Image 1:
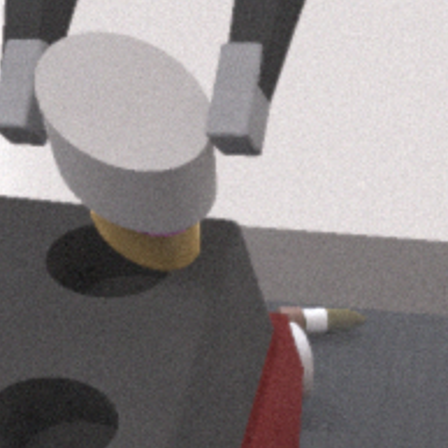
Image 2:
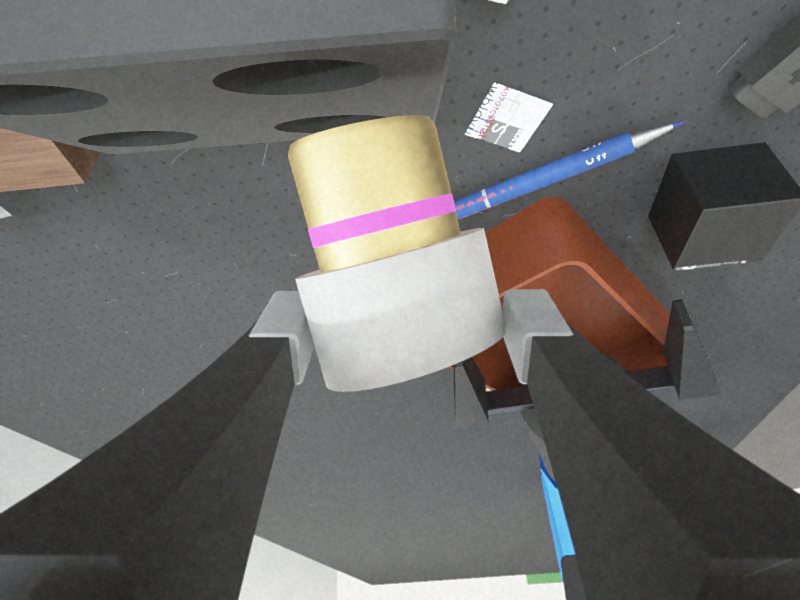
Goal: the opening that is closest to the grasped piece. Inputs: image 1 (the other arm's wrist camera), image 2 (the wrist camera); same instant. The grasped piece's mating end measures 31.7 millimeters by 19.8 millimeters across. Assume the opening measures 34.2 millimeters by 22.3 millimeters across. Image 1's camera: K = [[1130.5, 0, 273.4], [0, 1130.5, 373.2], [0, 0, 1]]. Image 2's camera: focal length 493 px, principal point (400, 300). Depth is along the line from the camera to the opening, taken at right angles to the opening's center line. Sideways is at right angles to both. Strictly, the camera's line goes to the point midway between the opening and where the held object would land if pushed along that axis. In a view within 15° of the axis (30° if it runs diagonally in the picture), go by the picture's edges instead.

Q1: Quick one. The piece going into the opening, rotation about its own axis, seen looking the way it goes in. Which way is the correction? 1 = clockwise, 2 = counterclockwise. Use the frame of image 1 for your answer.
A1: 2

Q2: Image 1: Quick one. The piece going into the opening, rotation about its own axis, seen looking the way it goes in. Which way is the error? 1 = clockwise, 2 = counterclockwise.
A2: 1

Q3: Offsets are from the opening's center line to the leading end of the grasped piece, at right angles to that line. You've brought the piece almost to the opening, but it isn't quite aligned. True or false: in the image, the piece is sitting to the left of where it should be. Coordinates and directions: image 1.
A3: False

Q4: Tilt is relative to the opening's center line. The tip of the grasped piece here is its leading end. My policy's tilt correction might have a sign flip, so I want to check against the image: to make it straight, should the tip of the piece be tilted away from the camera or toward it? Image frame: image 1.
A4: The tip should be tilted toward the camera.

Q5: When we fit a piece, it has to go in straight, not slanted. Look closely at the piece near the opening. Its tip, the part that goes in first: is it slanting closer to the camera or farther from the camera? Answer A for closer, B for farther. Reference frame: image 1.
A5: B

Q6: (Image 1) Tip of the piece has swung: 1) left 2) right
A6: 1

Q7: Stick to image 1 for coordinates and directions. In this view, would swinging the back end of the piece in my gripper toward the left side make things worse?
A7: No

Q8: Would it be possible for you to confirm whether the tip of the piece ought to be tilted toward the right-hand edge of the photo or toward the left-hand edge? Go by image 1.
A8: It ought to be tilted toward the right-hand edge.

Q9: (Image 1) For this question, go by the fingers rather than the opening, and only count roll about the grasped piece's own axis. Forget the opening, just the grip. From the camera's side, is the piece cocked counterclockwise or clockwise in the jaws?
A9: clockwise

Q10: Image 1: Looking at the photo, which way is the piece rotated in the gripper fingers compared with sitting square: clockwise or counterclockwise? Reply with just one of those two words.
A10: clockwise
